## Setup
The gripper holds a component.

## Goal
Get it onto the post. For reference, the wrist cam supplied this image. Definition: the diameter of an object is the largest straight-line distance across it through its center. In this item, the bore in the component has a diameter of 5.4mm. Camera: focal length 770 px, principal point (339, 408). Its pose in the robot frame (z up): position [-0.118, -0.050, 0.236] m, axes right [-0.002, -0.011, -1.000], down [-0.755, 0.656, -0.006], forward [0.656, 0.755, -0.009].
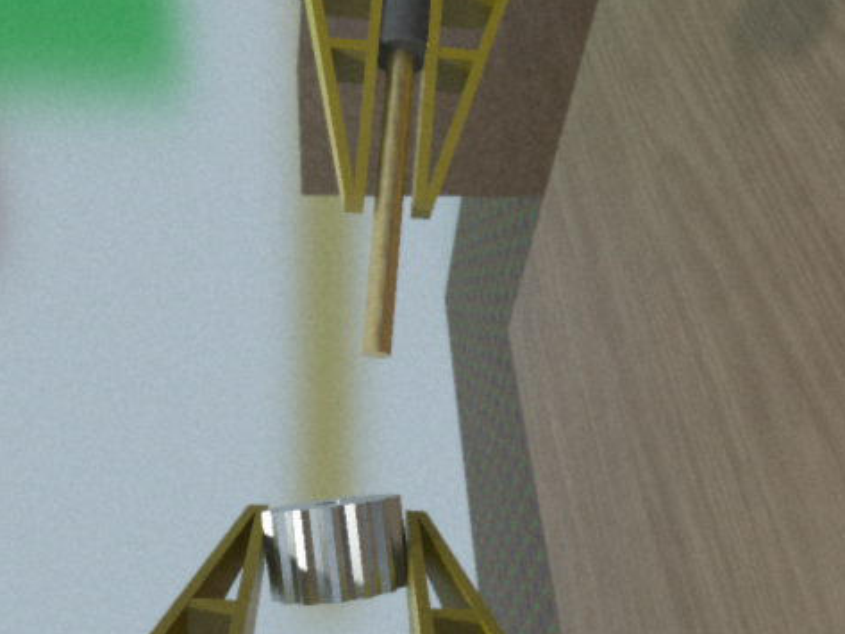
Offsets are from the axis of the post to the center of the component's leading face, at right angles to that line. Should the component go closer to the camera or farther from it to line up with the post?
Closer

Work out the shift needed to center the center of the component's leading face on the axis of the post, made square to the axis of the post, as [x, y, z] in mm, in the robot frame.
[-3.2, -4.4, -5.4]

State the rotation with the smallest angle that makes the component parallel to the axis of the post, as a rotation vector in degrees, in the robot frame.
[7, 10, 6]

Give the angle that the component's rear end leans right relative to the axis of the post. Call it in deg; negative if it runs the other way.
12

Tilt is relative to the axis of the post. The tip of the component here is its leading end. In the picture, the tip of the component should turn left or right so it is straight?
right

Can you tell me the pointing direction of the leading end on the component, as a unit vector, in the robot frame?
[0.79, -0.60, 0.12]

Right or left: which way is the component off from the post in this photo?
It's off to the left.

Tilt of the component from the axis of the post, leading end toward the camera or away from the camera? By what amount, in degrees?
toward, 7°

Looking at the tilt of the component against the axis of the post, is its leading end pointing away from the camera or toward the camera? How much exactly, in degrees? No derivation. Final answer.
toward, 7°
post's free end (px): (375, 355)
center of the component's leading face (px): (330, 502)
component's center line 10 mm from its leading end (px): (337, 561)
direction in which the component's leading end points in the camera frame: [-0.12, -0.99, 0.06]
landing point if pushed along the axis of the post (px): (343, 359)
